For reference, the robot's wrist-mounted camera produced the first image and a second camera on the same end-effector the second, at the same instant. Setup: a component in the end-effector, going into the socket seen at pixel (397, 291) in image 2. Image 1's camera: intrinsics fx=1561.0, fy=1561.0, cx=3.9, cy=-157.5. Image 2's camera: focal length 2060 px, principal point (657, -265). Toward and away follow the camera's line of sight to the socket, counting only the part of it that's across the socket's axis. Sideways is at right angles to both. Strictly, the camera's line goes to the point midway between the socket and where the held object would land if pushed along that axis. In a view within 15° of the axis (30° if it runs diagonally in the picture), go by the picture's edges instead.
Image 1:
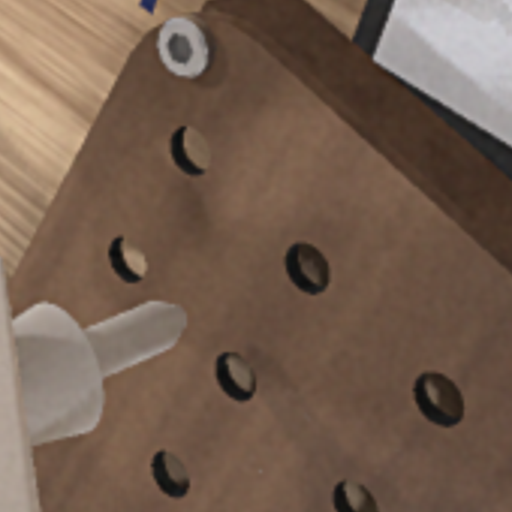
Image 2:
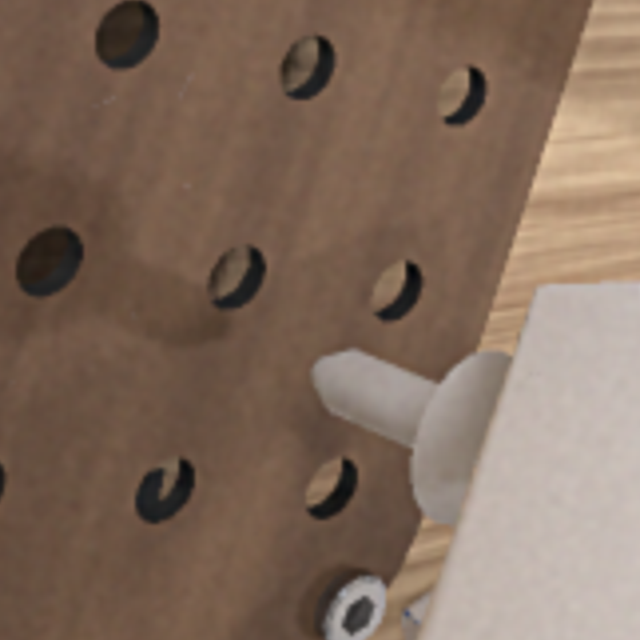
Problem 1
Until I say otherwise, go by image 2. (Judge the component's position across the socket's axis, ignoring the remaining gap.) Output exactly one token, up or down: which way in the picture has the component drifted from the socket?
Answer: down
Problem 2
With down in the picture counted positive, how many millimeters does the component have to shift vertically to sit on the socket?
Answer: -7.9 mm
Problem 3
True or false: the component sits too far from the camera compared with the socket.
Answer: False
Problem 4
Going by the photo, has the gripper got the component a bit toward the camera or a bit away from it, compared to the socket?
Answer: A bit toward the camera, 7.6 mm.
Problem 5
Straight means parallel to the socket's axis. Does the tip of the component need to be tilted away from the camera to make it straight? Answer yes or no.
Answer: yes
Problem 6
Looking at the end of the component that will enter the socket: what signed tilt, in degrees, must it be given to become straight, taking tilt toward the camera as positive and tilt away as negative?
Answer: -4°
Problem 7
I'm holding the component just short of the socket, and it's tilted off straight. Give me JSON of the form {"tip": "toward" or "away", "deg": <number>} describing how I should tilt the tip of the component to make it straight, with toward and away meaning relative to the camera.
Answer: {"tip": "away", "deg": 4}
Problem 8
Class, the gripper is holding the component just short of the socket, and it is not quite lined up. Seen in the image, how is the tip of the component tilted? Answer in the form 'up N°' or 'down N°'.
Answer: down 8°
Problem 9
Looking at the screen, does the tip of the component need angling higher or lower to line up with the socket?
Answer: Higher
